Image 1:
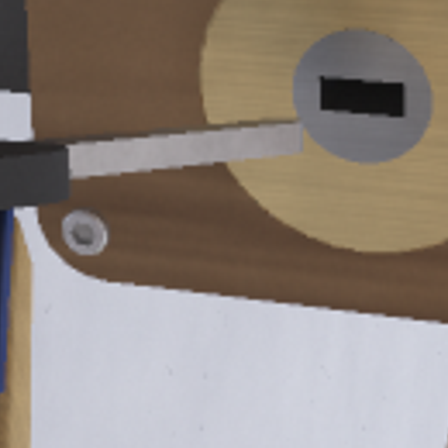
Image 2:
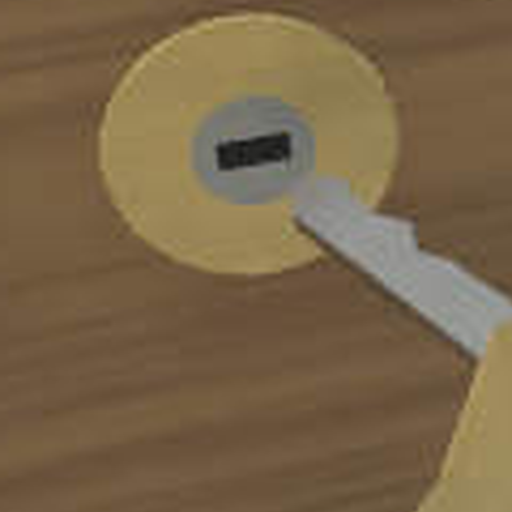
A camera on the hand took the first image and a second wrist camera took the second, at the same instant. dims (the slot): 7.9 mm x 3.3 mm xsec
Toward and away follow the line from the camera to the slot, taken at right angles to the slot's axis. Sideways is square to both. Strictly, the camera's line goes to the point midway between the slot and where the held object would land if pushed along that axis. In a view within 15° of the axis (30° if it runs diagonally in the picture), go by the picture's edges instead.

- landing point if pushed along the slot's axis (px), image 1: (318, 92)
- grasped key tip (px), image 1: (294, 134)
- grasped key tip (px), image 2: (302, 187)
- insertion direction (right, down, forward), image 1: [0.32, -0.22, 0.92]
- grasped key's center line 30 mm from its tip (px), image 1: (34, 160)
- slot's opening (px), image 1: (361, 96)
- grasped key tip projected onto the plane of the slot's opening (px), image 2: (291, 145)
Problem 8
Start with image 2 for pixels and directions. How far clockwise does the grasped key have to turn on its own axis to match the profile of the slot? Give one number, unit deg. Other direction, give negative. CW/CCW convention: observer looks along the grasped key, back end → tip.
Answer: 10
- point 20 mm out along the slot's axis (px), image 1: (314, 184)
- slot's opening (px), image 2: (254, 151)
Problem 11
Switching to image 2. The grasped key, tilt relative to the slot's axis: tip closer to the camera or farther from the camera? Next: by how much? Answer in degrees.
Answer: closer, 16°
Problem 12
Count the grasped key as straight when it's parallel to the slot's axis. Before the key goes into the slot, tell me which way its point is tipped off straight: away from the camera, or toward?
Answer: Toward
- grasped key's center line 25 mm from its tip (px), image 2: (466, 311)
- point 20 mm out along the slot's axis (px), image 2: (273, 240)
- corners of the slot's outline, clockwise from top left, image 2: (214, 144), (288, 131), (293, 158), (219, 171)
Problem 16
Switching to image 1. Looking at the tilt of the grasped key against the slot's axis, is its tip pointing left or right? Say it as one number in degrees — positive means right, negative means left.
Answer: 33
